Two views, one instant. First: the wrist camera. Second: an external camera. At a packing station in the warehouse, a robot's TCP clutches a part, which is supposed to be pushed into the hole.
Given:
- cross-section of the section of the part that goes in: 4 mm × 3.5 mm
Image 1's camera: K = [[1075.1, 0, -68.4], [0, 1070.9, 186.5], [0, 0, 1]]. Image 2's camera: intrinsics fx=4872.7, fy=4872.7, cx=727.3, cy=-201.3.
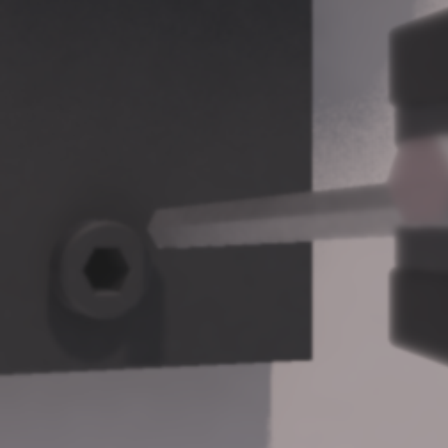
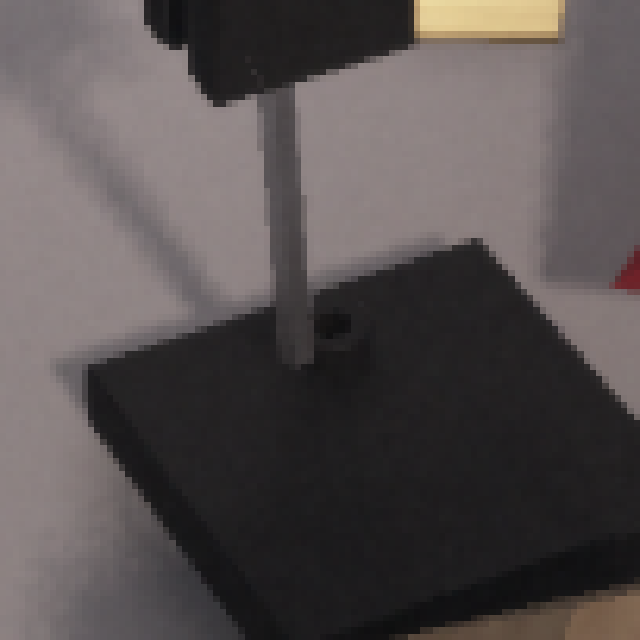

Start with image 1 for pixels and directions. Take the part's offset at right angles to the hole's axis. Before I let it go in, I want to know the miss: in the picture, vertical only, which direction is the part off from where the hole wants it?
Up
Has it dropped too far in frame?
No
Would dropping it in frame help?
Yes
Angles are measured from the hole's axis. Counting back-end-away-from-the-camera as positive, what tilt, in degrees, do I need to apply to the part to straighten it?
-3 degrees
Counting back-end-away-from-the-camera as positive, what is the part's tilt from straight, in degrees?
3 degrees
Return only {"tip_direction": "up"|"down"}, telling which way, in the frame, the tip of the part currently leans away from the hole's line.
{"tip_direction": "down"}
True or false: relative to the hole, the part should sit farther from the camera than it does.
False
